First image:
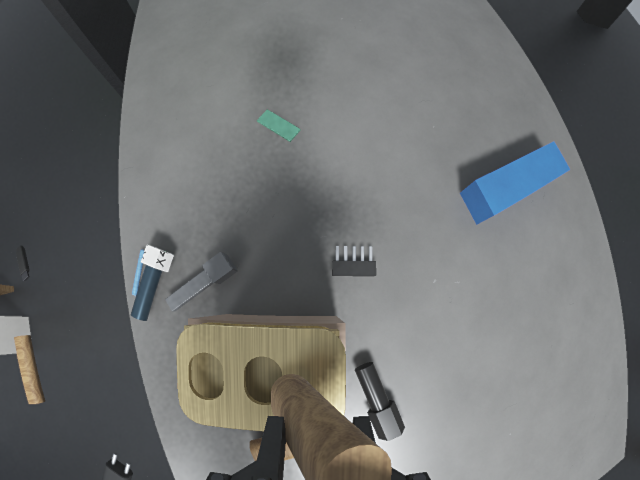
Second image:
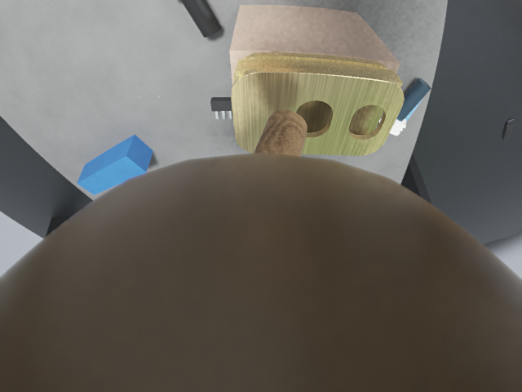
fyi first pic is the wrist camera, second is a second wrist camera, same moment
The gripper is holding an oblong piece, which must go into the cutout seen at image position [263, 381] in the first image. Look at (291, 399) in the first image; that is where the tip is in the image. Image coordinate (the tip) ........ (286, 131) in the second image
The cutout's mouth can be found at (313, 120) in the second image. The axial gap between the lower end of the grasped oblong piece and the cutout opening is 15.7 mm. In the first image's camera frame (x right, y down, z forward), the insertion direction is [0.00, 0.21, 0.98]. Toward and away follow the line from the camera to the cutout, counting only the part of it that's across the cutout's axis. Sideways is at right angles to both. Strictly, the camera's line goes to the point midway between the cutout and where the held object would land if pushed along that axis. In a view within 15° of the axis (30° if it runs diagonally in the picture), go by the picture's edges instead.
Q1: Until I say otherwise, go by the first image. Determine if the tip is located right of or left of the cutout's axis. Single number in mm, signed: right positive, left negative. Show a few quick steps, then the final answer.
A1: Tip at (291, 399), cutout at (263, 381)
Gap along the axis ≈ 15.7 mm
Pushed straight in, it lands at (293, 391)
Its miss has a component of 31.6 px right
Scale that way ≈ 1.73 px/mm
Offset = 31.6 / 1.73 = 18.3 mm
=> 18.3
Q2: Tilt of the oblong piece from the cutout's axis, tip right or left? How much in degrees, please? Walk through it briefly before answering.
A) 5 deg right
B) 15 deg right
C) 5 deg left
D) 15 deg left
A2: Tip at (291, 399)
50 mm back along its center line: (317, 436)
If it were straight, that would be at (280, 436)
The difference has a component of 34.3 px right
At about 2.58 px/mm, that's 34.3 / 2.58 = 13.3 mm
Its rear end leans asin(13.3 / 50) = 15° that way, so its tip points left
=> D
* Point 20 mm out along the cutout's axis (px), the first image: (256, 390)
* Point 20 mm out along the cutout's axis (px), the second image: (318, 144)
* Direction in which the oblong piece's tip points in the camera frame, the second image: [0.29, -0.80, 0.52]
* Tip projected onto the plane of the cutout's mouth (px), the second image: (284, 112)
